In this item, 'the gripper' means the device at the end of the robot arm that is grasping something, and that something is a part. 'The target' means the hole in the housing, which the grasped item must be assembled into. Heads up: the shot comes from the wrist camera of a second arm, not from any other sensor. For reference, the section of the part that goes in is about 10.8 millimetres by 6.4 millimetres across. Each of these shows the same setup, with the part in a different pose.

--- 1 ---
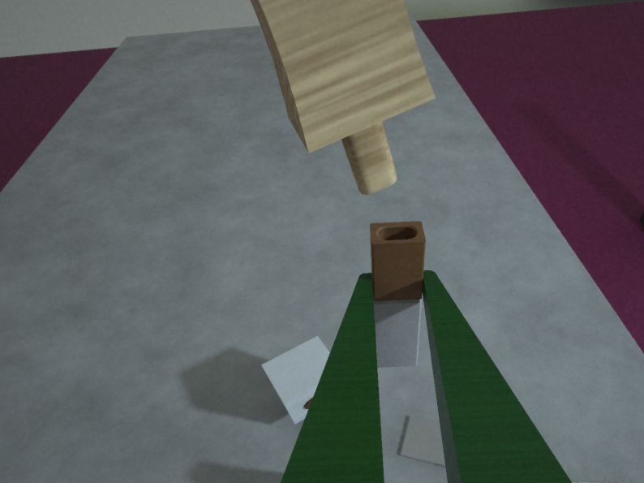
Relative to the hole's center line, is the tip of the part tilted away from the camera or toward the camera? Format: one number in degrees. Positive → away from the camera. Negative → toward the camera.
2
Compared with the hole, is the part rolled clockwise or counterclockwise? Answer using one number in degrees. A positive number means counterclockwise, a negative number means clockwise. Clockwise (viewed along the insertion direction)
16
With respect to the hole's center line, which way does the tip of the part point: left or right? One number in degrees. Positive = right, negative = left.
14
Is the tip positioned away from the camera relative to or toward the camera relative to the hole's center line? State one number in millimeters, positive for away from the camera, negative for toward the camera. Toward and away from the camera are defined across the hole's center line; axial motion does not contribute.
-0.3
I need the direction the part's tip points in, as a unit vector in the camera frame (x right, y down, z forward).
[0.29, 0.71, 0.65]

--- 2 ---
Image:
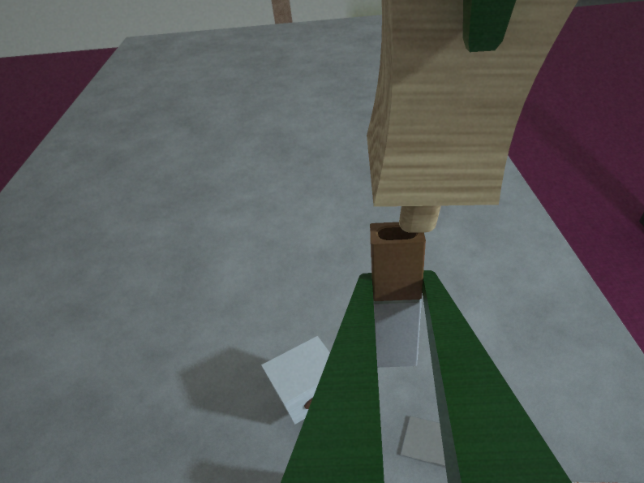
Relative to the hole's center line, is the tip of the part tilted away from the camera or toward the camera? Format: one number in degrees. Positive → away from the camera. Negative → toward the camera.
14
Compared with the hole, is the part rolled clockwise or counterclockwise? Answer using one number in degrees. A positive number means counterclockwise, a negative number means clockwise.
2
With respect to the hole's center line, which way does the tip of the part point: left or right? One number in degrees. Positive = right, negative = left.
-6
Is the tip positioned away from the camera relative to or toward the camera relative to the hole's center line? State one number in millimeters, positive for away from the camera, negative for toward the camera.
2.5
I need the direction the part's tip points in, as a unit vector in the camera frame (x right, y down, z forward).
[-0.03, 0.56, 0.83]

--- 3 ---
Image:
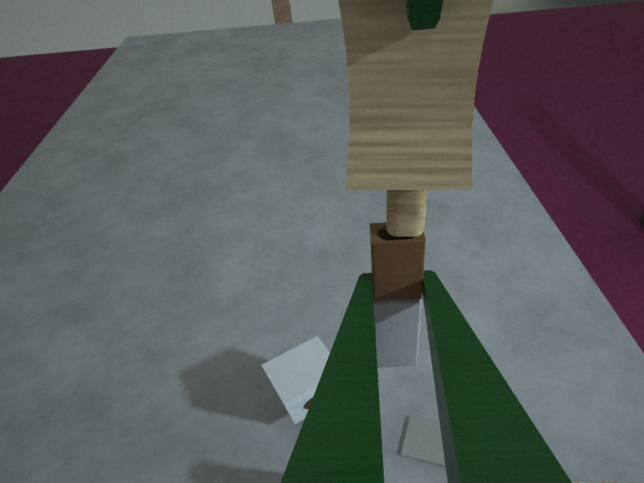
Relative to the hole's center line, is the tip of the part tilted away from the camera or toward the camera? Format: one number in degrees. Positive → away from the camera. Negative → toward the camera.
1
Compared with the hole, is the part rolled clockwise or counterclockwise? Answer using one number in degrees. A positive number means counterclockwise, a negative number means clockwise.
-5
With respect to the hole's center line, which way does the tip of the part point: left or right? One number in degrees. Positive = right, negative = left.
0
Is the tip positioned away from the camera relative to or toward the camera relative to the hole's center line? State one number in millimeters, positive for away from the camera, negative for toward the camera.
0.2
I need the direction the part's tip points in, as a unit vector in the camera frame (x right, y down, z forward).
[0.04, 0.73, 0.68]

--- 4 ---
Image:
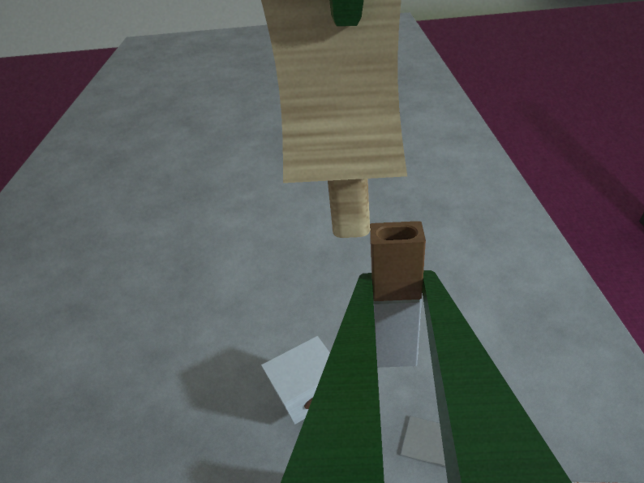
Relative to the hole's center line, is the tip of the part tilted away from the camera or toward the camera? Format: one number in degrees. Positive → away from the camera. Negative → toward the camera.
-7
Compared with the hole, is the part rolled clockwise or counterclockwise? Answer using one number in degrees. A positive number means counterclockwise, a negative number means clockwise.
-1
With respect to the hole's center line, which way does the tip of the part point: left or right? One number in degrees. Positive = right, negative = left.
1
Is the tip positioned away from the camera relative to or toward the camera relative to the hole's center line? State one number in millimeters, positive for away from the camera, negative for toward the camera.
-0.3
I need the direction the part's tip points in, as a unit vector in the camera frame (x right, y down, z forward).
[0.06, 0.82, 0.57]

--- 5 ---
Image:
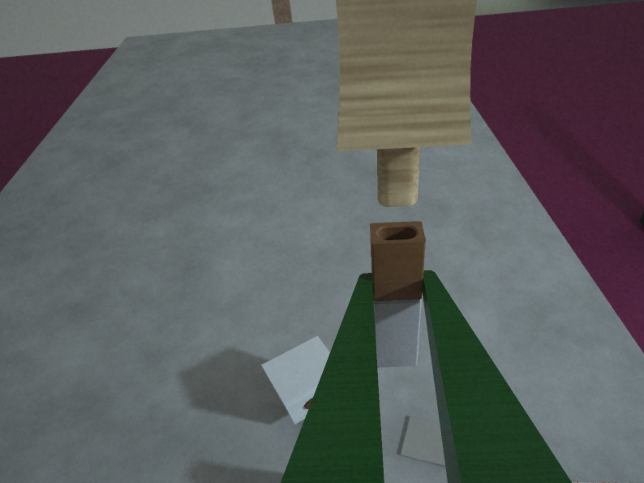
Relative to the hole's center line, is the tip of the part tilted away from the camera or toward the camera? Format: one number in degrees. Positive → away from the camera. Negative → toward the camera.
0
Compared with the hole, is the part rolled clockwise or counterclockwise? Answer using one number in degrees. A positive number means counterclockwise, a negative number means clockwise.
0
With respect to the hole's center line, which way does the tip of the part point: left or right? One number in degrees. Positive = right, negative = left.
0
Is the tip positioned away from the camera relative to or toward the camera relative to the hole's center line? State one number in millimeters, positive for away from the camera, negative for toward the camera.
0.0
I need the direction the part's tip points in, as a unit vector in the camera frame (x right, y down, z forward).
[0.04, 0.75, 0.66]

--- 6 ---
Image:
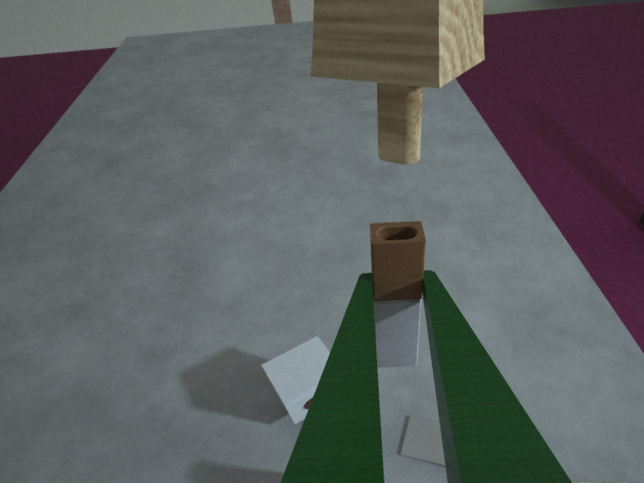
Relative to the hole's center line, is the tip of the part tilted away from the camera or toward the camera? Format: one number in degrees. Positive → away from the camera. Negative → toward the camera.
-3
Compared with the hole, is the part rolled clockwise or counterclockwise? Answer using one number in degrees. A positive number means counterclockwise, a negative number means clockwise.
-31
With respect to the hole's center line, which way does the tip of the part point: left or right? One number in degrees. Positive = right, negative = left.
0
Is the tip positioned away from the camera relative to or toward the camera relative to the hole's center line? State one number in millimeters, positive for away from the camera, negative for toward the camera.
-1.9
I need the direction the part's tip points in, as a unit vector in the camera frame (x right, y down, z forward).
[0.05, 0.78, 0.62]

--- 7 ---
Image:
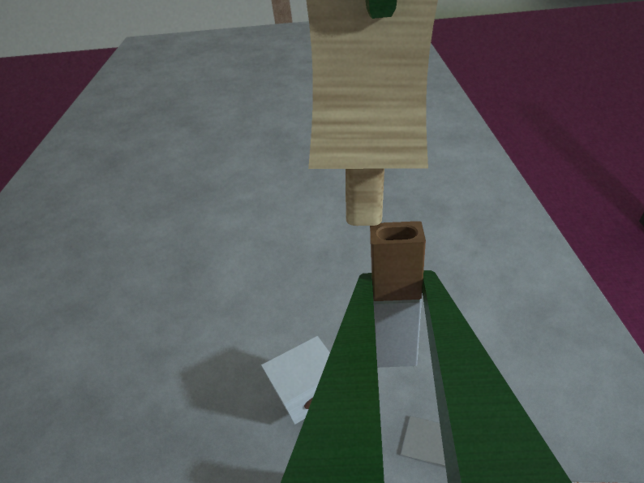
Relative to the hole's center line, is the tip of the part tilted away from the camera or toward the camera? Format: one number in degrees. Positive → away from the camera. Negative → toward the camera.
-6
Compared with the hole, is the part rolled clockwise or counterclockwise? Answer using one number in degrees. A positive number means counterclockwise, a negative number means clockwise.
2
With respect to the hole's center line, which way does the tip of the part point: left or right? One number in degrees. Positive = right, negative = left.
-3
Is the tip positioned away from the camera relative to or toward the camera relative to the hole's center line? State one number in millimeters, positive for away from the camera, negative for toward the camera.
5.3
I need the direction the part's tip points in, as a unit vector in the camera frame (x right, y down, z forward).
[-0.01, 0.82, 0.58]

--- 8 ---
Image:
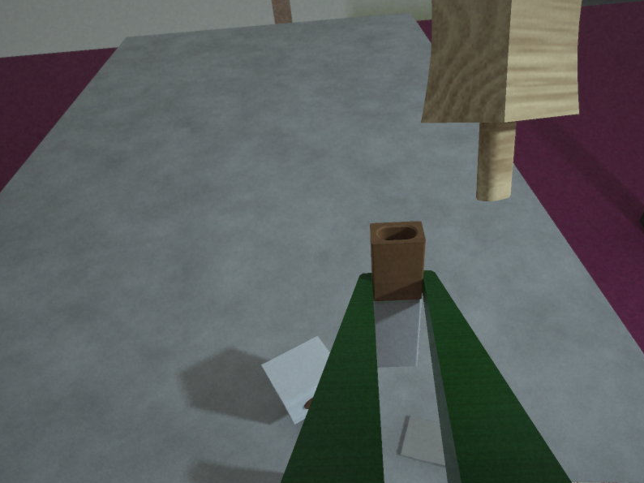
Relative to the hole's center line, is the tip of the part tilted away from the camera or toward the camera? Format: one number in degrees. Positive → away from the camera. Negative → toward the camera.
-17
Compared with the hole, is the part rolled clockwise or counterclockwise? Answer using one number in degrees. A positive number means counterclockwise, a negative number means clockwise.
35
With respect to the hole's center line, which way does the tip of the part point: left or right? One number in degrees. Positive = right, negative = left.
4
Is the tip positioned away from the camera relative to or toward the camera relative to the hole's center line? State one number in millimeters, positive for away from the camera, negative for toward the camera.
7.8
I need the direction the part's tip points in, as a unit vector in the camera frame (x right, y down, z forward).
[0.06, 0.92, 0.40]
